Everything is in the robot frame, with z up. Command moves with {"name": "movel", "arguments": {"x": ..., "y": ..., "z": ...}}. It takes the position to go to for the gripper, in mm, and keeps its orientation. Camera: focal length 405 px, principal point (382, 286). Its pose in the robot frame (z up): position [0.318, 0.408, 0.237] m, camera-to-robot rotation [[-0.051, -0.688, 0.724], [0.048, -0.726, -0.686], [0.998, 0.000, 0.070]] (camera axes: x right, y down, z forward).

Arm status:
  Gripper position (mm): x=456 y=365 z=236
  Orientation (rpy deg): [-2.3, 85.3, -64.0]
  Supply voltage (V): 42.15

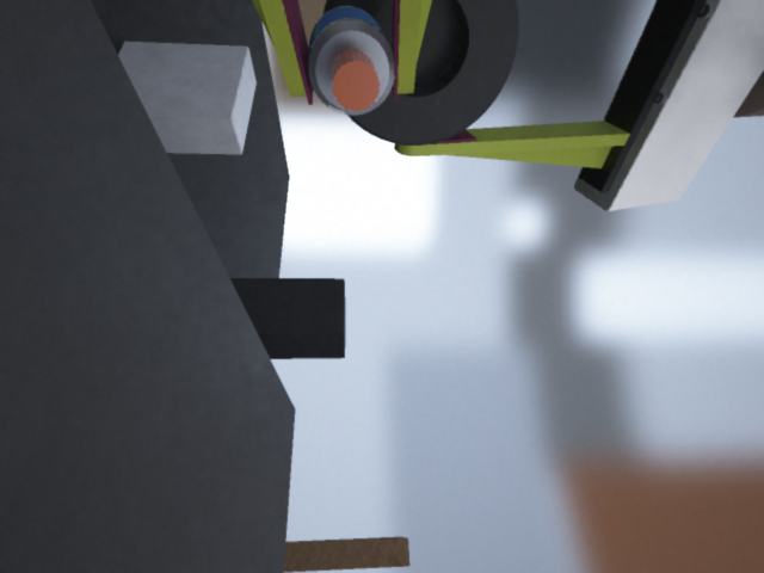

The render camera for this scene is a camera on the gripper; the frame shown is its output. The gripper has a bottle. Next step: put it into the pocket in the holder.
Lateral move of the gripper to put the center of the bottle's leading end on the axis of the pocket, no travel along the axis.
{"name": "movel", "arguments": {"x": 455, "y": 367, "z": 259}}
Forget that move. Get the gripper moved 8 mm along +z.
{"name": "movel", "arguments": {"x": 456, "y": 365, "z": 244}}
